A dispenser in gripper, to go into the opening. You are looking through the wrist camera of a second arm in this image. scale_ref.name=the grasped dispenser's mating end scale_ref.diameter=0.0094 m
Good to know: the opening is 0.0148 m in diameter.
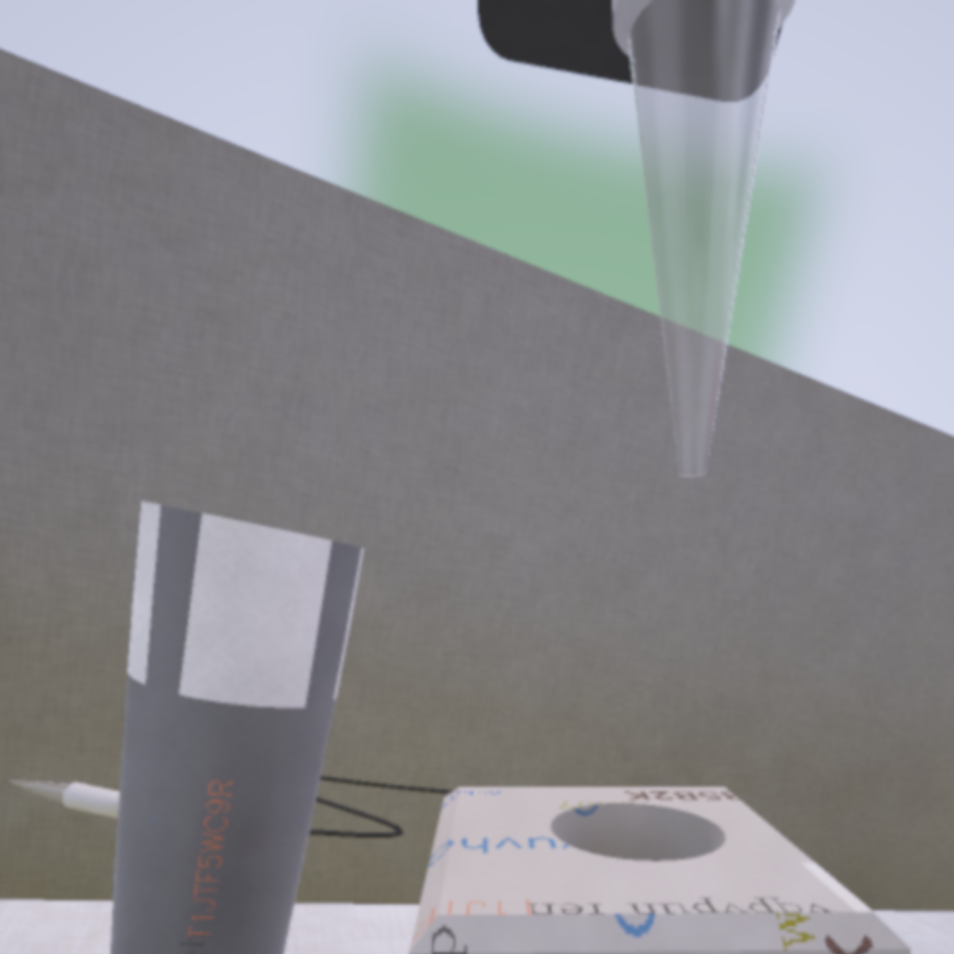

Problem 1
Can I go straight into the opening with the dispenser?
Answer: Not yet. Swing the dispenser's tail end 5° farther from the camera, pivoting on its tip. Move the dispenser 3 mm left and 4 mm farther from the camera. Then slide it straight in.
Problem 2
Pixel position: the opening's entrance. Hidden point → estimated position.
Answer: [636, 828]
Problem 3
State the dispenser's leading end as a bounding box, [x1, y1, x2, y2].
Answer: [679, 474, 705, 476]
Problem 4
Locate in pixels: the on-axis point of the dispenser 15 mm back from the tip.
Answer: [697, 243]
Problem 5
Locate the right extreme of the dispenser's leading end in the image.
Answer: [705, 475]
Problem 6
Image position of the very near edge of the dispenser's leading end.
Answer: [693, 474]
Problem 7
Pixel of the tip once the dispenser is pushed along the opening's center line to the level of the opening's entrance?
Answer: [672, 848]
